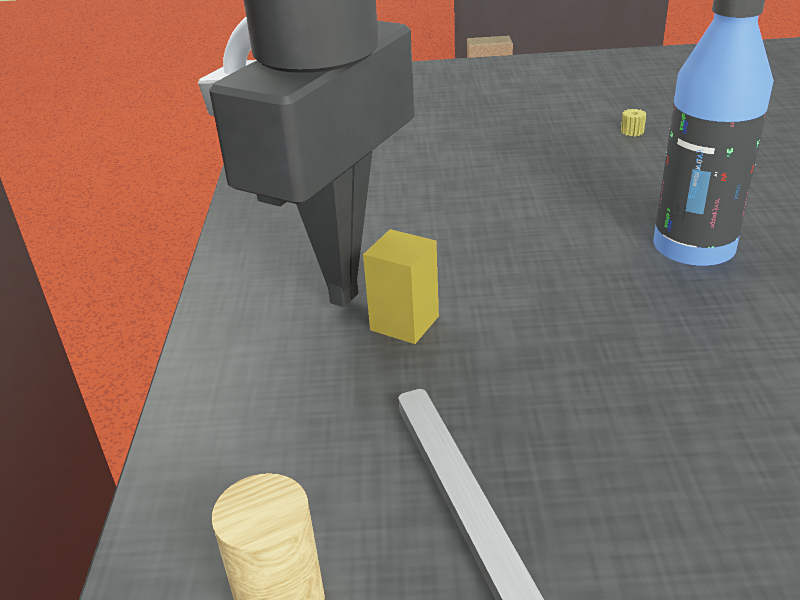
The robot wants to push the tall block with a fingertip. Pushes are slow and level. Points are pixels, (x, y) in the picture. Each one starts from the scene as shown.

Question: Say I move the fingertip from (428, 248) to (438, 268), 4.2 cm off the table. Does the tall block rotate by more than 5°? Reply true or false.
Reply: true

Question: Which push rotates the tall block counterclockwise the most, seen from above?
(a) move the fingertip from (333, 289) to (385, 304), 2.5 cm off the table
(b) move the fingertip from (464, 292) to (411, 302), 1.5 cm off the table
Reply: (a)
